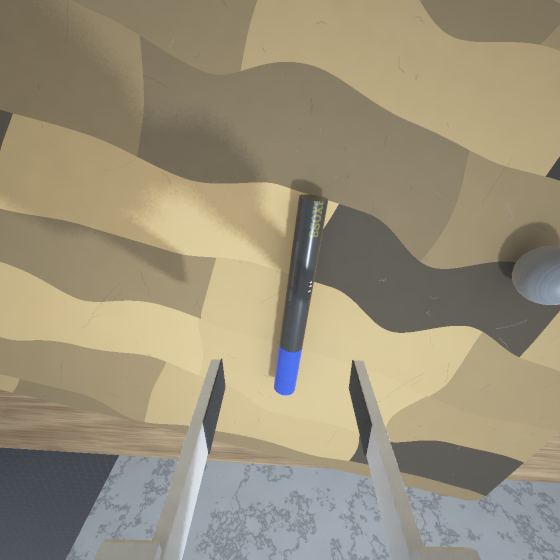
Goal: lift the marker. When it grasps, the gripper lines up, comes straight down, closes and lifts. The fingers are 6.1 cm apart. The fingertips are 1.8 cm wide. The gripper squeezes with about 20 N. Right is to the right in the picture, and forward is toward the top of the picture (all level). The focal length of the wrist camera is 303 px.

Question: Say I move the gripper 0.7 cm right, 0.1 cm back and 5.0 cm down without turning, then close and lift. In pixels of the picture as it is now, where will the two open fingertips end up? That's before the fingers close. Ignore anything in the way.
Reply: [249, 317] and [346, 317]

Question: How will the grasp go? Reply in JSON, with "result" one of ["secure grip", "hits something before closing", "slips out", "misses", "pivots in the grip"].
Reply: {"result": "slips out"}
